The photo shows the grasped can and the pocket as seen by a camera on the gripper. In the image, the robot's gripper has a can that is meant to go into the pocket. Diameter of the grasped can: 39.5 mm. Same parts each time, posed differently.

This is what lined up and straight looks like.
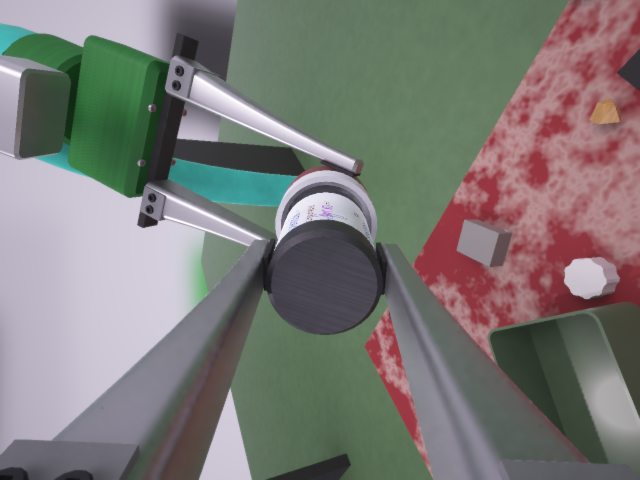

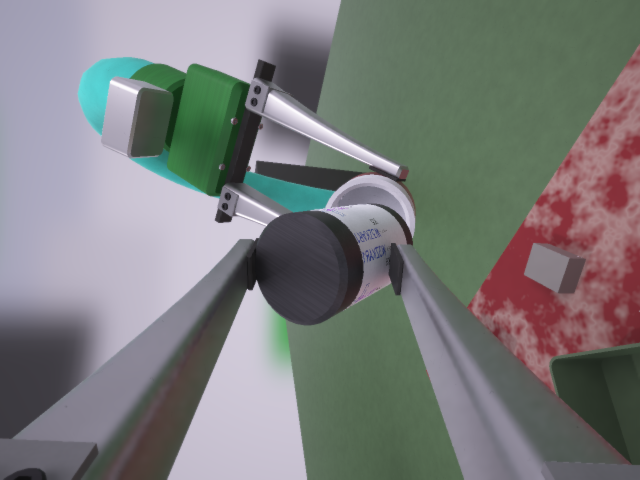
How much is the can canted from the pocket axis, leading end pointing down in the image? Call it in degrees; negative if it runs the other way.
6
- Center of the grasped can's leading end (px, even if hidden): x=374, y=244
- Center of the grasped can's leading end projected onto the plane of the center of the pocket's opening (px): x=380, y=230
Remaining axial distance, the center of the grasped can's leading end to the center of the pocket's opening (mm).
Hard to tell when looking along the axis: probably 9 to 31 mm. A side view would settle it.

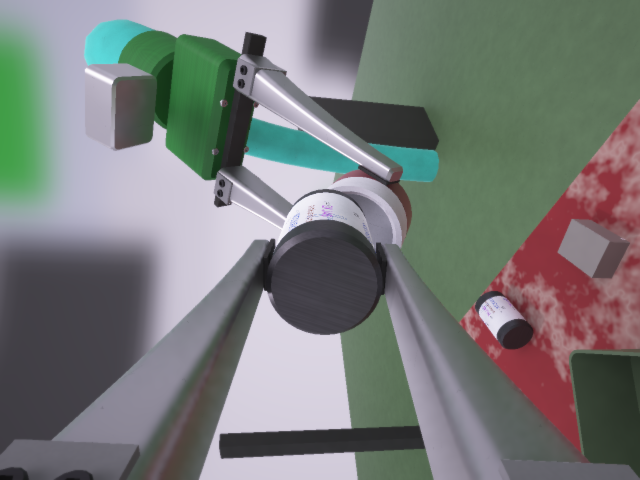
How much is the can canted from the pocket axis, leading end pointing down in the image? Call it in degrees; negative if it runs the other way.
6
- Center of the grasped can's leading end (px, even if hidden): x=326, y=227
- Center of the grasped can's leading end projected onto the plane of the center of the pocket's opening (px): x=330, y=222
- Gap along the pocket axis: 7 mm

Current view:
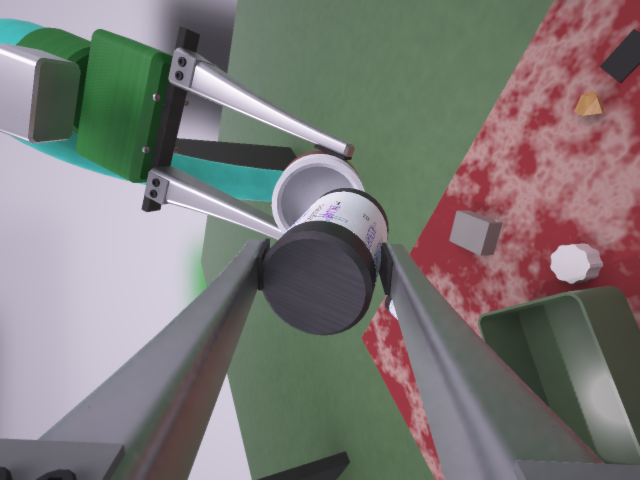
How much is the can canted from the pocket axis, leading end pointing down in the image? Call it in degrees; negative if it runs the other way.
-2
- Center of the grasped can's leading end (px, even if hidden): x=348, y=226
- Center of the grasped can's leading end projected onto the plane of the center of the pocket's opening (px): x=346, y=215
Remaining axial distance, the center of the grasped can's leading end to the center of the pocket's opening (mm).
Hard to tell when looking along the axis: probably 1 to 23 mm. A side view would settle it.

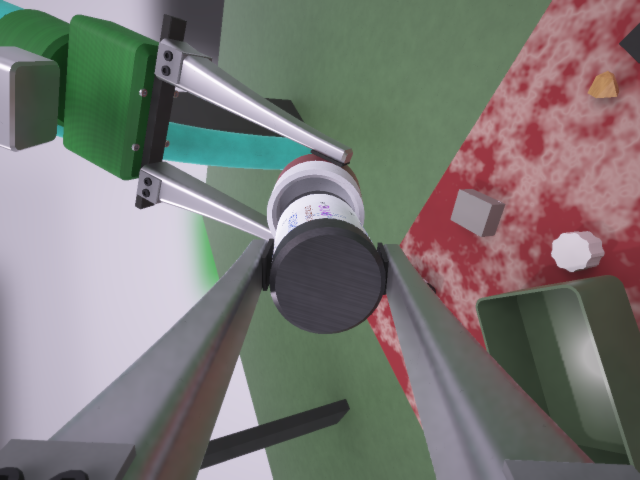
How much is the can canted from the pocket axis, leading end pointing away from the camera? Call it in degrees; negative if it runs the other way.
9
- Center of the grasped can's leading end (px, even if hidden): x=317, y=229
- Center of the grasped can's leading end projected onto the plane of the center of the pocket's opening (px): x=318, y=220
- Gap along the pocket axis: 11 mm

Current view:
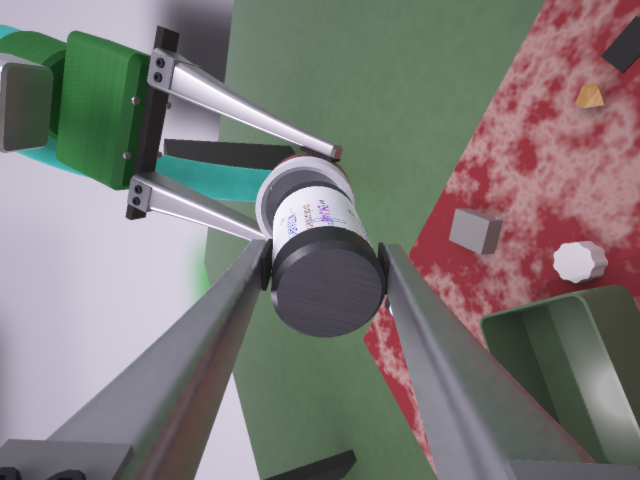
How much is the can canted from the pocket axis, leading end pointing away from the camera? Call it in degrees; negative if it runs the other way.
-5
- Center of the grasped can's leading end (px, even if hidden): x=314, y=218
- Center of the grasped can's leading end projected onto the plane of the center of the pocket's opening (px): x=314, y=214
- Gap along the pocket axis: 7 mm

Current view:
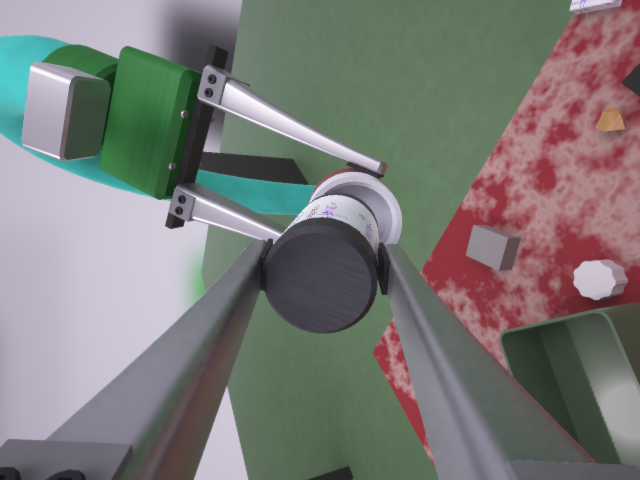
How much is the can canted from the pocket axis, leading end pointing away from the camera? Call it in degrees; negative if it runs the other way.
2
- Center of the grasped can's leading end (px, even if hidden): x=338, y=231
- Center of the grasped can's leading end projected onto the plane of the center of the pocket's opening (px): x=337, y=224
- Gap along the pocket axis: 13 mm

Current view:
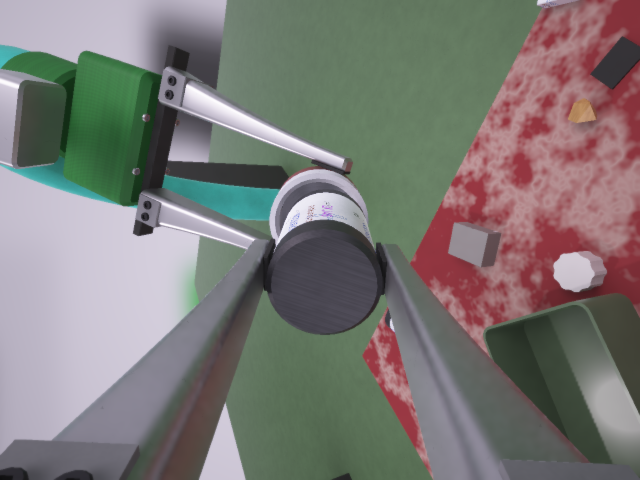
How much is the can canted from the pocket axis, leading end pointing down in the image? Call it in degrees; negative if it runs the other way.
-3
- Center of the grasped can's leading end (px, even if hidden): x=326, y=227
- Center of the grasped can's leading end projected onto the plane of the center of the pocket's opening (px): x=325, y=223
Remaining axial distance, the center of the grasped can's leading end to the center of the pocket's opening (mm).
Hard to tell when looking along the axis: probably 0 to 11 mm. A side view would settle it.
